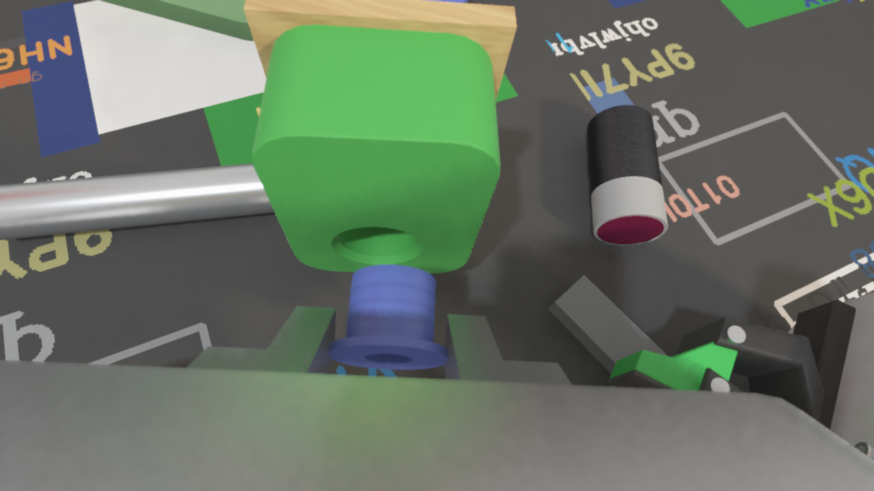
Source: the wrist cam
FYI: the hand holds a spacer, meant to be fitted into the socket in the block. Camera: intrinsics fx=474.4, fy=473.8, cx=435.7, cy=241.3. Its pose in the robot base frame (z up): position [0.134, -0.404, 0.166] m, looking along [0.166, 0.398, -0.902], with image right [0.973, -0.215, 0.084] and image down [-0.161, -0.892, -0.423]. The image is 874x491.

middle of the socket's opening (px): [377, 247]
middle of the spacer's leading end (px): [394, 280]
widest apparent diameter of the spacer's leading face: 83 px
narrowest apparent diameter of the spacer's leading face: 29 px
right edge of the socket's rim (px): [415, 248]
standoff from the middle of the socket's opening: 13.4 mm
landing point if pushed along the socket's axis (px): [395, 234]
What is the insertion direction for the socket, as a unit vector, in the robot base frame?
[0.21, 0.98, 0.00]
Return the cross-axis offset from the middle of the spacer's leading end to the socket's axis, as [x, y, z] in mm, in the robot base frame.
[-5.0, 1.1, -9.0]
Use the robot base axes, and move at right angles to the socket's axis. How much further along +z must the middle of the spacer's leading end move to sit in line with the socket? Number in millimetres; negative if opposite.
-9.0
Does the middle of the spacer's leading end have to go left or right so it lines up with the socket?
left
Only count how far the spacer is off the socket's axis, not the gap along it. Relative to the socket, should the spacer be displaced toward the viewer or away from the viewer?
Away from the viewer
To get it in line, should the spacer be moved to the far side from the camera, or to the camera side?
To the far side from the camera, 9.2 mm.
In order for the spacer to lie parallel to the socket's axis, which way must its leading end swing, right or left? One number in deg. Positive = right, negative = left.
-2
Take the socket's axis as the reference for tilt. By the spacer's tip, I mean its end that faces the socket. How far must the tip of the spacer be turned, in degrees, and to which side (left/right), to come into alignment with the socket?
2 degrees, left
